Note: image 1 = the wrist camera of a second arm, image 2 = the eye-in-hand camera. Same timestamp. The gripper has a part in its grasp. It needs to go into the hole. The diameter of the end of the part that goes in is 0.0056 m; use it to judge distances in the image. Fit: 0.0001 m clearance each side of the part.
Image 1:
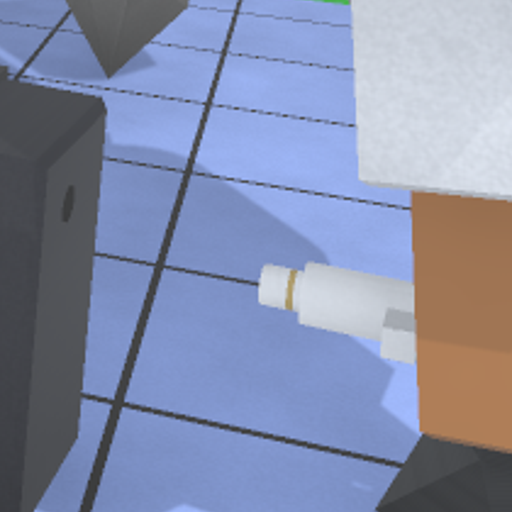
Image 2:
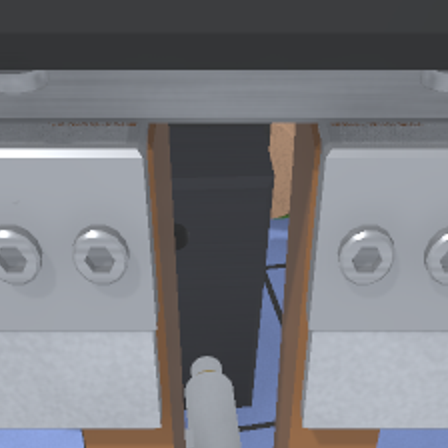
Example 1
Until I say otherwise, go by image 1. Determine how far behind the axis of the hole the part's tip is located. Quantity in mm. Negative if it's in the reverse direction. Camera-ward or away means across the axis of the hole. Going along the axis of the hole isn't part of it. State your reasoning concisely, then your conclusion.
Image 1: tip at (262, 283), hole at (68, 204)
Image 2: tip at (206, 367), hole at (174, 237)
Let g be the gap along the axis, d the offset away from image 1's camera, and s the offset downward in image 1
s ≈ 4.7 mm
In image 1 it looks 28.7 mm out along the axis: 0.97 g + 0.25 d = 28.7
In image 2 it looks 3.1 mm across the axis (right is positive): 0.87 d - 0.48 s = 3.1
Solving: g = 28.0 mm, d = 6.2 mm
=> 6.2
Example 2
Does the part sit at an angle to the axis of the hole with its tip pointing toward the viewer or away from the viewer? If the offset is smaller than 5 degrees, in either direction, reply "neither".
neither
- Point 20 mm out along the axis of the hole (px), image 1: (204, 235)
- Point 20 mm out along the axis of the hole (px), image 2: (182, 307)
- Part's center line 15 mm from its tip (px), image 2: (213, 428)
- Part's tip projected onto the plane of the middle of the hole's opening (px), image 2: (193, 267)
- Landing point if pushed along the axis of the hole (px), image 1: (72, 238)
